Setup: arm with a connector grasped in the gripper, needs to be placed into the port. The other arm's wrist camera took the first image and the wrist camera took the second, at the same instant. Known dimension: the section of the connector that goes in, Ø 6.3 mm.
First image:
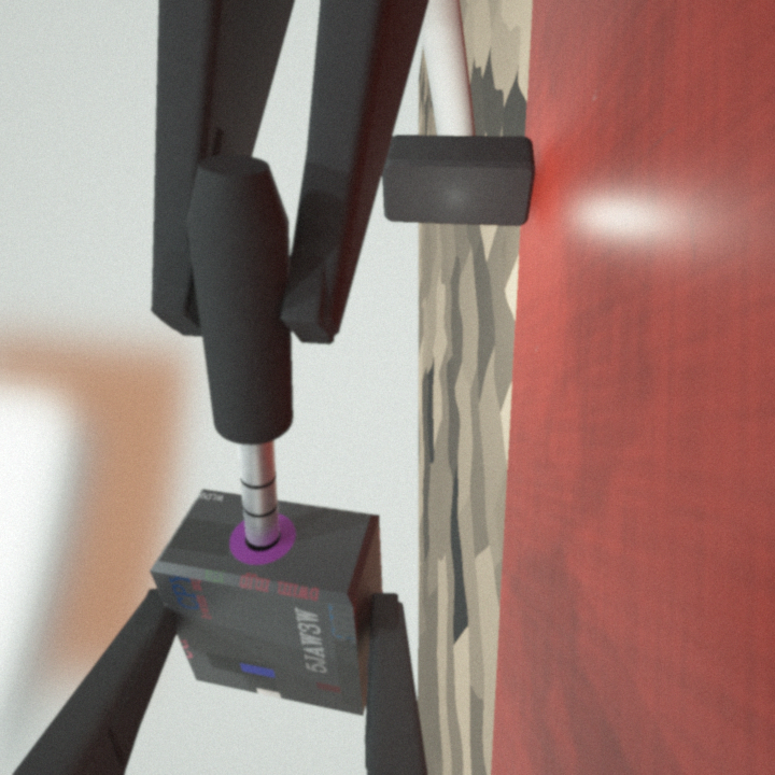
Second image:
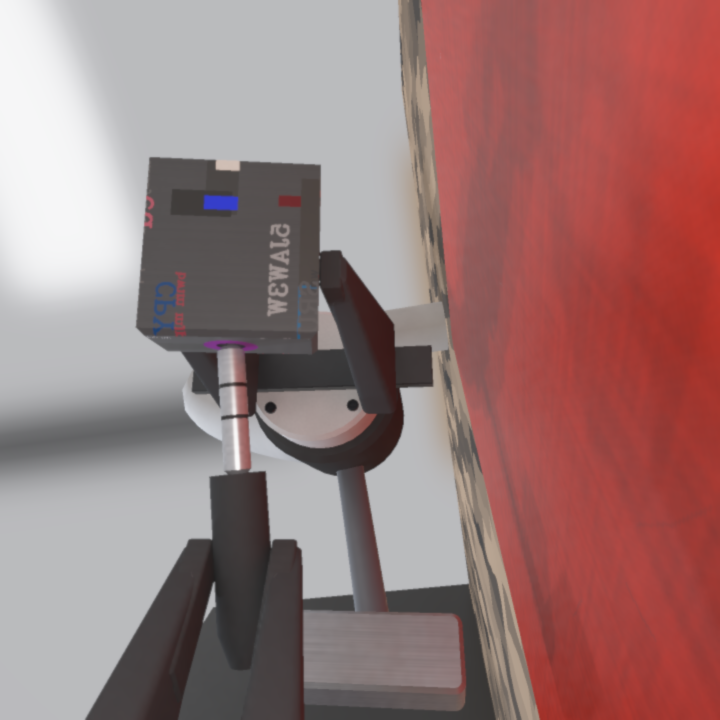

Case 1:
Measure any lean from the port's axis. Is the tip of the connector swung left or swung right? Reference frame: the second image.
It's swung left.

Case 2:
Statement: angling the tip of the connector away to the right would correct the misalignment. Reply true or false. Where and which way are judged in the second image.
true

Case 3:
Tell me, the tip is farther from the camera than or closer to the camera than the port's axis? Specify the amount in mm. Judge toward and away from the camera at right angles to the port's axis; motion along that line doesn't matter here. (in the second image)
0 mm
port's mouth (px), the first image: (262, 537)
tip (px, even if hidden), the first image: (262, 535)
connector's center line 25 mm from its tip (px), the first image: (255, 441)
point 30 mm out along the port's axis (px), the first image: (236, 418)
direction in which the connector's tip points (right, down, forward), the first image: [-0.08, 0.80, 0.60]
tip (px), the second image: (230, 347)
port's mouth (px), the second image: (230, 345)
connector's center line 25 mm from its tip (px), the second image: (236, 451)
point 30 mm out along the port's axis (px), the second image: (224, 472)
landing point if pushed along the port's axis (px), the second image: (230, 345)
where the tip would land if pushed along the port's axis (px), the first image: (263, 536)

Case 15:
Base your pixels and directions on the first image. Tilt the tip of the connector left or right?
Right
